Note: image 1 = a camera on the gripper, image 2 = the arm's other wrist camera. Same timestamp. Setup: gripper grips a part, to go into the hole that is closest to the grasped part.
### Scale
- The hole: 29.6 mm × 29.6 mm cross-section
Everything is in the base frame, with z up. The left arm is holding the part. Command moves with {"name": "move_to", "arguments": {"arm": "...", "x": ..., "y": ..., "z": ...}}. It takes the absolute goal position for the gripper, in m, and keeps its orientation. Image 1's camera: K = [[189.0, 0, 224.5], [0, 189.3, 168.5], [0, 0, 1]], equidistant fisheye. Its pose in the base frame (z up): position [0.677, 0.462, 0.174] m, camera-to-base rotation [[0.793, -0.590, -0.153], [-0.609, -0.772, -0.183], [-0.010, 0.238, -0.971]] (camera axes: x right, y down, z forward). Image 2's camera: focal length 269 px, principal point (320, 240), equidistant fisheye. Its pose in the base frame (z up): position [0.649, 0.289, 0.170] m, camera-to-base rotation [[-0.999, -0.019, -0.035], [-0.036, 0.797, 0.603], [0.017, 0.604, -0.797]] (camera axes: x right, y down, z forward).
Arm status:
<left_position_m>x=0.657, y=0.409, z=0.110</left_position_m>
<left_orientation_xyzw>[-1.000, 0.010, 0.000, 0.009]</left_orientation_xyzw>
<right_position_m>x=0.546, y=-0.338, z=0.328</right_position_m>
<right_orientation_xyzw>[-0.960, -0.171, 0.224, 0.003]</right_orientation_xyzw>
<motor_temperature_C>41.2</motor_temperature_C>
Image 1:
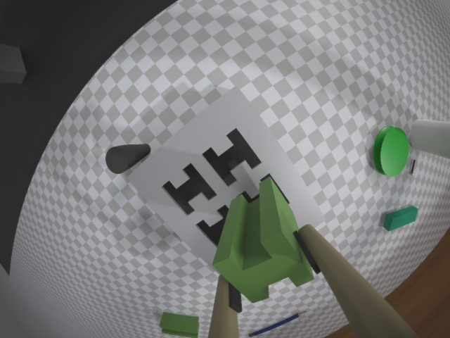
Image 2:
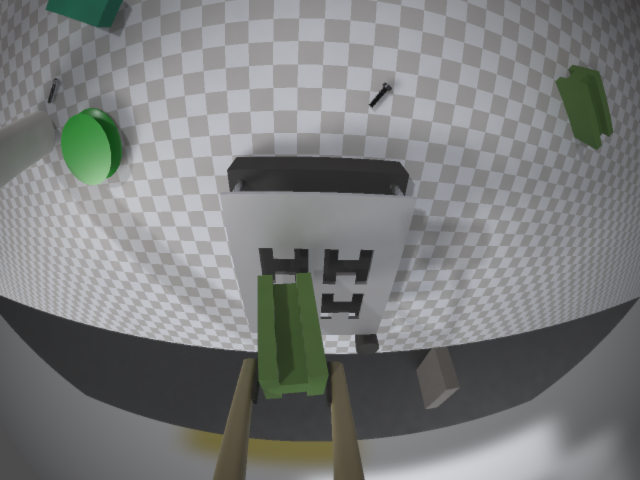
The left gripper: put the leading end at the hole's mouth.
{"name": "move_to", "arguments": {"arm": "left", "x": 0.658, "y": 0.405, "z": 0.094}}
